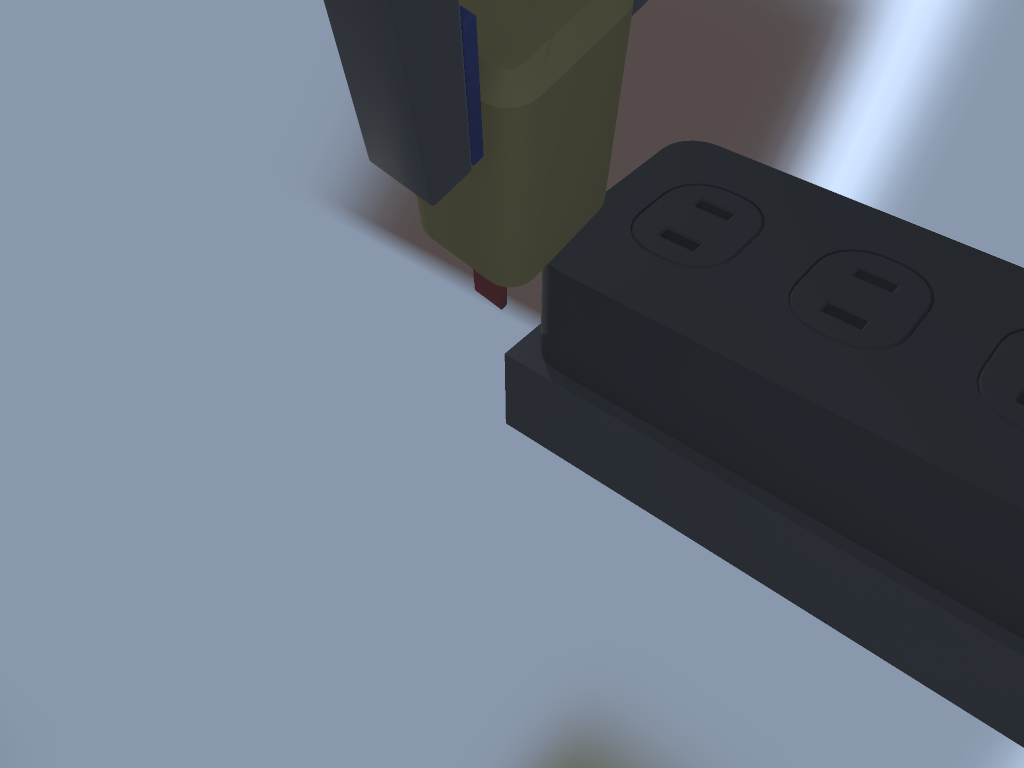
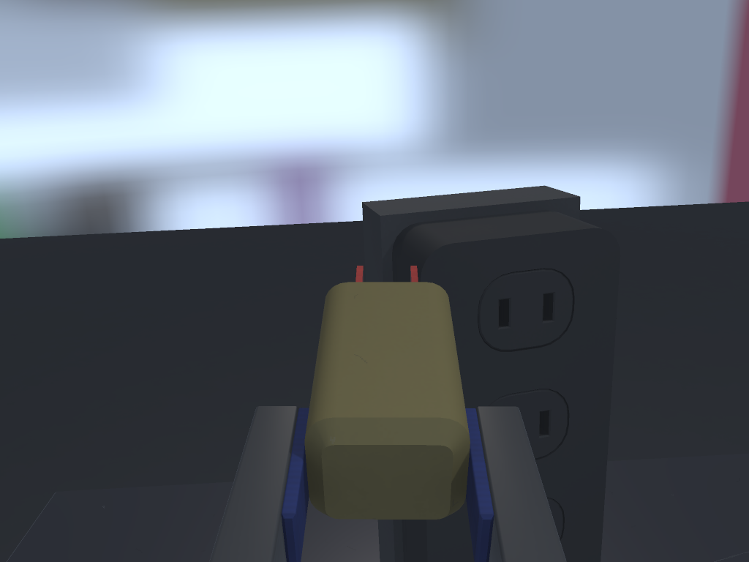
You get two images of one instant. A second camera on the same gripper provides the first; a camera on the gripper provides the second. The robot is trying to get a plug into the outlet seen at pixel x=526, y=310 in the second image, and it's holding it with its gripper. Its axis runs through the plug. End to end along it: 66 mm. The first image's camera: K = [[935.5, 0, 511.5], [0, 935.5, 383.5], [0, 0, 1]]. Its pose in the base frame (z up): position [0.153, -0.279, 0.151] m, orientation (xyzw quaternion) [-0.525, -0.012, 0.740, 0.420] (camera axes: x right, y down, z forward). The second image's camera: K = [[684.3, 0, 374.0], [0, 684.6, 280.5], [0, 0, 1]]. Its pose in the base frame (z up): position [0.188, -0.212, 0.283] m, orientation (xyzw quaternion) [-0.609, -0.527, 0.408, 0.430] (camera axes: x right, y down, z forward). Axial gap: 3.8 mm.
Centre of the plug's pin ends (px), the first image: [513, 274]
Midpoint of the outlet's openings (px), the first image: [697, 223]
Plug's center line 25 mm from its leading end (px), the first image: [513, 193]
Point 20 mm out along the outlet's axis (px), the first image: [712, 134]
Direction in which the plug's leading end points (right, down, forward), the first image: [0.01, 0.40, 0.92]
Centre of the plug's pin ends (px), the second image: [386, 276]
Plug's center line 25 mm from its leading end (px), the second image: [387, 335]
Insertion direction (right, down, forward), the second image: [-0.25, -0.28, 0.93]
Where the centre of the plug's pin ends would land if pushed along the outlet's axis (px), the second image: [382, 272]
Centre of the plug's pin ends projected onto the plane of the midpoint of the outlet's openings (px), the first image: [514, 290]
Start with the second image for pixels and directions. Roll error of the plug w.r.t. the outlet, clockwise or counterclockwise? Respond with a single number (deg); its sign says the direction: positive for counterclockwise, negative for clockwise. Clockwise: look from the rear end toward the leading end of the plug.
0
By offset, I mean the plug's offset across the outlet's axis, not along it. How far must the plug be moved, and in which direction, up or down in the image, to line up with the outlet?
13.4 mm down
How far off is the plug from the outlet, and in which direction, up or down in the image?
13.4 mm up
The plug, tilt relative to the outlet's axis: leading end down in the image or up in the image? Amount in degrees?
14° up
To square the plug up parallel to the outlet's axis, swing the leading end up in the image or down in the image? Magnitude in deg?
14° down
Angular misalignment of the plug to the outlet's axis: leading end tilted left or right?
Right
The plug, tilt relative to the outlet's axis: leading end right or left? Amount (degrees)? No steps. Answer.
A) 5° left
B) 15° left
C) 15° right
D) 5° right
C
